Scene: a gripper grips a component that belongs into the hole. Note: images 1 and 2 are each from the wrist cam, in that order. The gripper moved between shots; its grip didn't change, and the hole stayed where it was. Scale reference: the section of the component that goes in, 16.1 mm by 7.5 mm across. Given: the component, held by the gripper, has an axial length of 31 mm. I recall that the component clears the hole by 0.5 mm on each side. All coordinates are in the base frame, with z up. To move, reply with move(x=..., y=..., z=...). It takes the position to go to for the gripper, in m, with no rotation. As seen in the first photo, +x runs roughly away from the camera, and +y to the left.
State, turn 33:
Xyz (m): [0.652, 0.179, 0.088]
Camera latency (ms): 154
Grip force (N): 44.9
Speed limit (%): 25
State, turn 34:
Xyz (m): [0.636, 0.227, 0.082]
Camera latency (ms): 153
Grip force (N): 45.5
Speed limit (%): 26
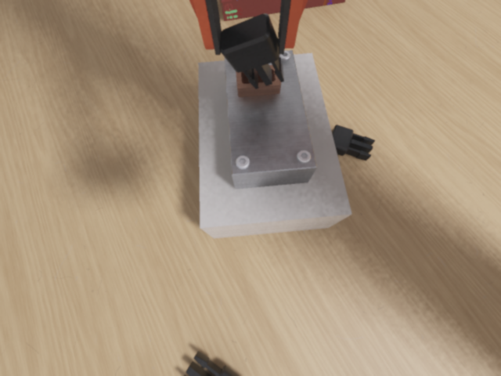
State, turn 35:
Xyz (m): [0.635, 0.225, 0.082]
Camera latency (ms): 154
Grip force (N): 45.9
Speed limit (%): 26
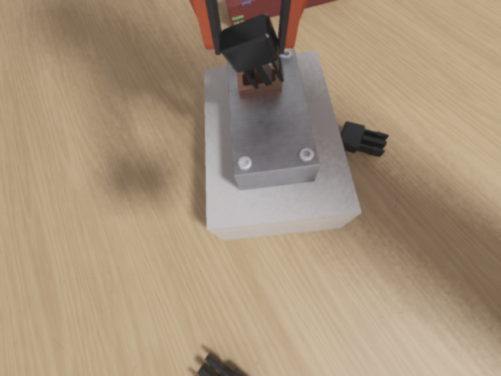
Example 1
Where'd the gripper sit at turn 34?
[0.636, 0.227, 0.082]

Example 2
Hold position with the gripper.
move(x=0.635, y=0.225, z=0.082)

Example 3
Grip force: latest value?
45.9 N
